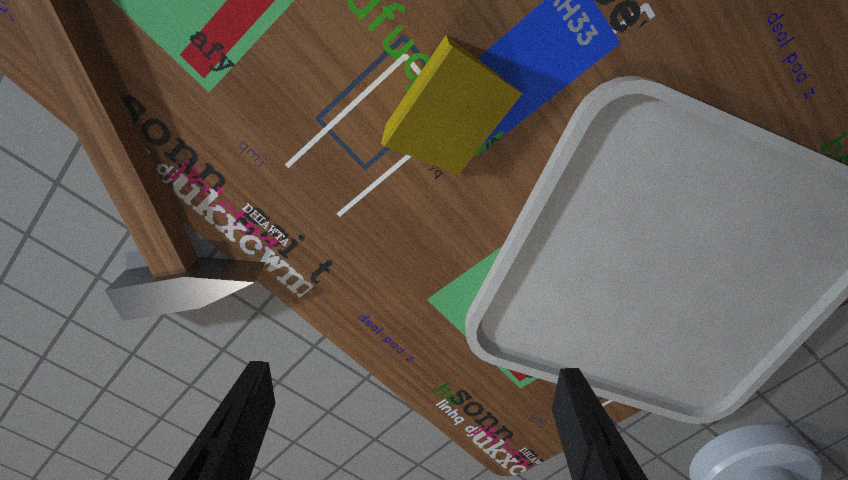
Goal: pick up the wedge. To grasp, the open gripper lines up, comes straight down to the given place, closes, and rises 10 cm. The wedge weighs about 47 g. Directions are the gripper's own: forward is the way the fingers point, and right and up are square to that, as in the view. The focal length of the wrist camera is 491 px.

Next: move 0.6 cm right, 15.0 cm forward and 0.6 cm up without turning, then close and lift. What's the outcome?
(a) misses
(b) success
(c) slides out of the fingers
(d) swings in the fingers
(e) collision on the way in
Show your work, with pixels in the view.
Open fingertips: (358, 167) and (501, 171)
Their height above the table: 1.4 cm
Way in: clear.
The fingers overlap it by 0.7 cm from their tips.
They meet a corner or a slope.
That's too steep for friction to hold.
Answer: c

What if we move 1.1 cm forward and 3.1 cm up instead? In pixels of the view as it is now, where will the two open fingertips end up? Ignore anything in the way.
(269, 261) and (564, 268)

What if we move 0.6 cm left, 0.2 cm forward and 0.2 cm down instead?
(252, 381) and (529, 387)

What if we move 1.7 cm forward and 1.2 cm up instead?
(283, 307) and (548, 313)

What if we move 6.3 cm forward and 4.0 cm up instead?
(308, 161) and (530, 167)

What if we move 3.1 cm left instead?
(157, 380) and (441, 386)

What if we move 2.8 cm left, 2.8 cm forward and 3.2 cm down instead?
(226, 388) and (443, 393)

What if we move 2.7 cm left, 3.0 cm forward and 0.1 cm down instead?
(214, 313) and (450, 319)
